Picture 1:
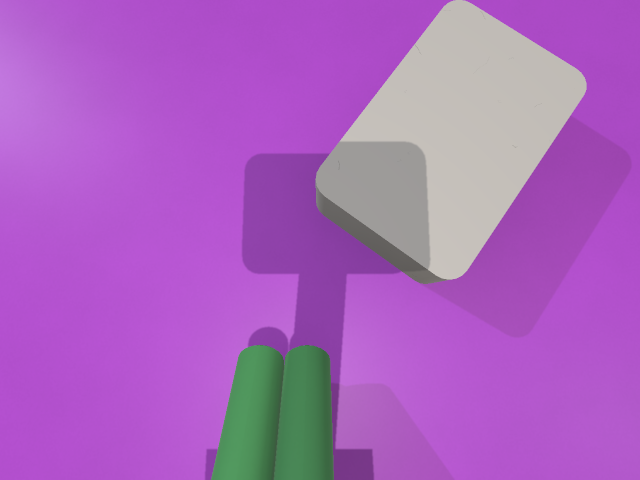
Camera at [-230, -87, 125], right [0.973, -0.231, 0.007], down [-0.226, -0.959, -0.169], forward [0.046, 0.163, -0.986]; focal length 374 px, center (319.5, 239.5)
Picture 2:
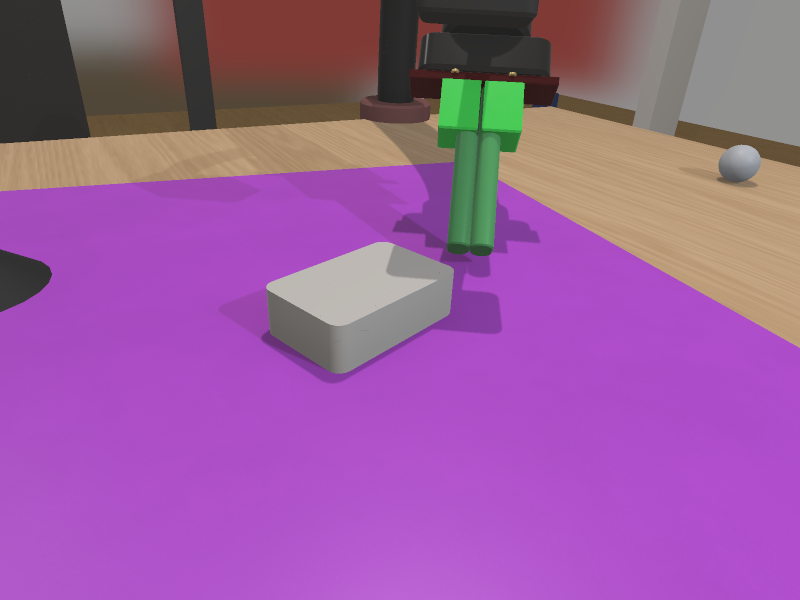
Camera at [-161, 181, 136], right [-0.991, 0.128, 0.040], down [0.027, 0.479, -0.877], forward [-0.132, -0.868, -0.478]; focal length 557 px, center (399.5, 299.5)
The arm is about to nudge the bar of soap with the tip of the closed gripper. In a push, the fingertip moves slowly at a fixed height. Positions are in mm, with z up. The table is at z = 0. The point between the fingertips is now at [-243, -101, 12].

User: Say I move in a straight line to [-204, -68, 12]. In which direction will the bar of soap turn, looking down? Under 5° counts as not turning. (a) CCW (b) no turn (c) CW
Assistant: b

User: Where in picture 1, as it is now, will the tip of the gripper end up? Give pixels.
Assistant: [384, 224]

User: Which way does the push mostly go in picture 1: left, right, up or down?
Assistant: up

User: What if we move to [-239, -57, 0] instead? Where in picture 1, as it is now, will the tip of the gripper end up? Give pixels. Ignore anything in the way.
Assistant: [272, 225]
